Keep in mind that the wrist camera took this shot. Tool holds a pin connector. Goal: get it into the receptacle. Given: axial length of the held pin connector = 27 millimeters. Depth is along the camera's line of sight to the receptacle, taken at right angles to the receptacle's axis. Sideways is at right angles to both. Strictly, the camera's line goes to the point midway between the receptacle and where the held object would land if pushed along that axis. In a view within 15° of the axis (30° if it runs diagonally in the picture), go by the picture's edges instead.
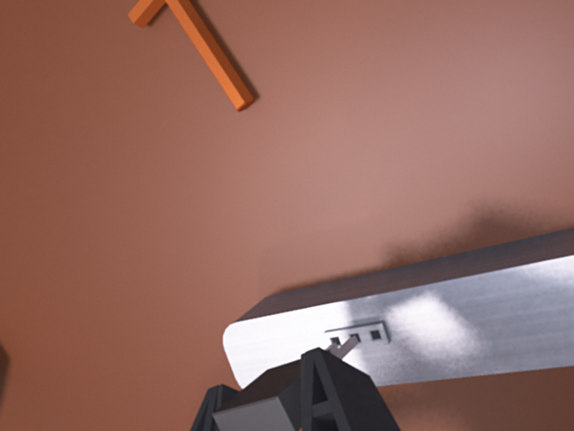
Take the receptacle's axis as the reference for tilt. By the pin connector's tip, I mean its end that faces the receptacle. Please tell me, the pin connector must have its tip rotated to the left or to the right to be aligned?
To the left.
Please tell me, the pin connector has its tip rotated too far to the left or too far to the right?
Too far to the right.
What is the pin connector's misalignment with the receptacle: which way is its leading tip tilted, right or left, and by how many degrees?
Right, 6.7 degrees
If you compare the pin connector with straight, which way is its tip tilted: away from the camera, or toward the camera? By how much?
Toward the camera, 5.6 degrees
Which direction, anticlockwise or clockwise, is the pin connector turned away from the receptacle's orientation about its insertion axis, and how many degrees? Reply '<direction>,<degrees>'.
anticlockwise,10.9
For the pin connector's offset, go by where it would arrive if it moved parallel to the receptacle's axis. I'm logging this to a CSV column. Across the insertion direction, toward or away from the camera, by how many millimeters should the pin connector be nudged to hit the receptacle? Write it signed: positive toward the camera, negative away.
-5.7
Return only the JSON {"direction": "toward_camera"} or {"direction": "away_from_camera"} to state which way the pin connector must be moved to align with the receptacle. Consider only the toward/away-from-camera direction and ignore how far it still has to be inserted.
{"direction": "away_from_camera"}
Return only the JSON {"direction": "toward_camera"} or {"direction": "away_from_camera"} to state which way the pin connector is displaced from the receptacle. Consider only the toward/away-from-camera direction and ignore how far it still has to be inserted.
{"direction": "toward_camera"}
